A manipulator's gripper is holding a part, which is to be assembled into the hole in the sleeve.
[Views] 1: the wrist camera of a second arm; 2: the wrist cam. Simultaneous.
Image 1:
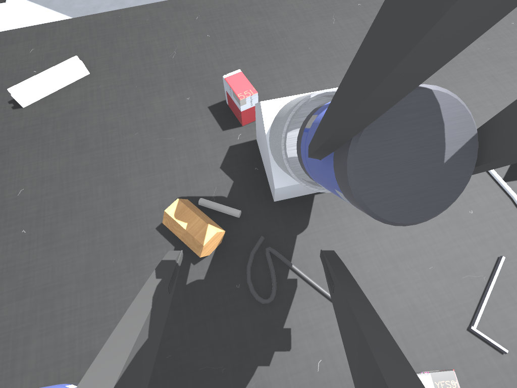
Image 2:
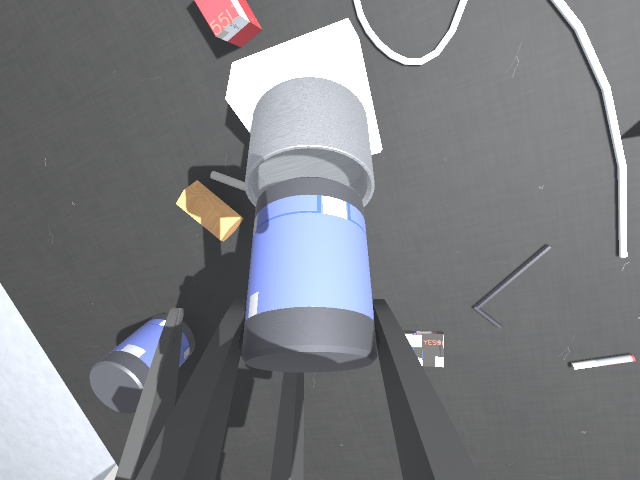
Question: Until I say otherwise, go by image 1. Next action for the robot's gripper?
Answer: It's lined up and straight, so guide it straight in.

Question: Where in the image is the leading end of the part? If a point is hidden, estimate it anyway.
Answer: (337, 144)

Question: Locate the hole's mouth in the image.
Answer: (331, 143)

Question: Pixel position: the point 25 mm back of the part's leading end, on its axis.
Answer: (354, 147)

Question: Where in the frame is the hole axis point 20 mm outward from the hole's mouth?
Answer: (343, 145)

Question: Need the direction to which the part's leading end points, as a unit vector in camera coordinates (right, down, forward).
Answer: [-0.14, -0.25, 0.96]

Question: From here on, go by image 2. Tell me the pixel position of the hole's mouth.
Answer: (309, 192)

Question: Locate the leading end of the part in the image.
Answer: (309, 208)

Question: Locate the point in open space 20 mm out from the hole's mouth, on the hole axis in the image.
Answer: (309, 221)

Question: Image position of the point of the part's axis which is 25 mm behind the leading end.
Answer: (309, 247)

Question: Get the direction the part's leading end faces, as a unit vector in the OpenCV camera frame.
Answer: [-0.01, -0.87, 0.49]

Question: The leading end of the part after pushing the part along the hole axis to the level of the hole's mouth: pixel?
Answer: (309, 192)

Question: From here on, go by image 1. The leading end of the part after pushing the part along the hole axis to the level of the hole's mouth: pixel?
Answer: (331, 143)
